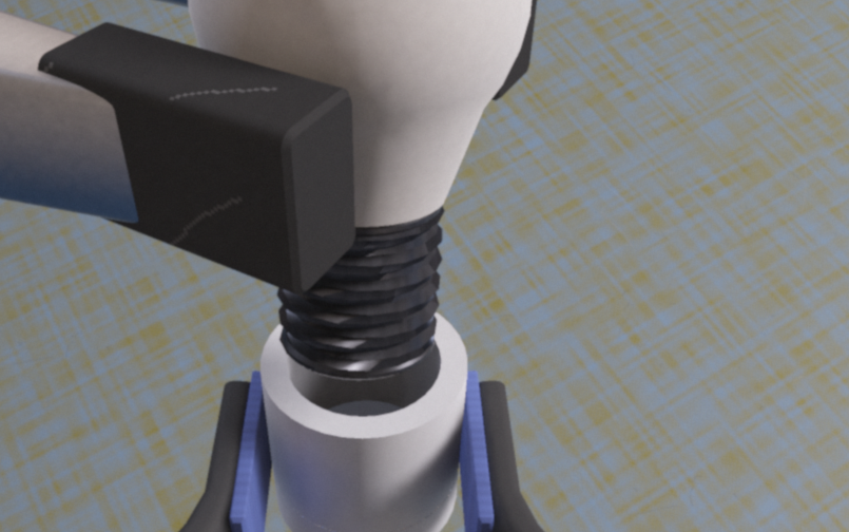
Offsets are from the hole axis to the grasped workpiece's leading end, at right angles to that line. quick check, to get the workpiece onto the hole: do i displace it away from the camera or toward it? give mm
away from the camera, 6 mm
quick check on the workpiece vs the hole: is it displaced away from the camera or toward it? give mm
toward the camera, 6 mm
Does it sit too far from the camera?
No.
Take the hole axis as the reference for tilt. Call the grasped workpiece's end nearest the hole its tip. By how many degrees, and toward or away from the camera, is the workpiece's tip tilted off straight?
12 degrees, toward the camera.
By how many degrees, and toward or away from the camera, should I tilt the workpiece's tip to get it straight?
12 degrees, away from the camera.
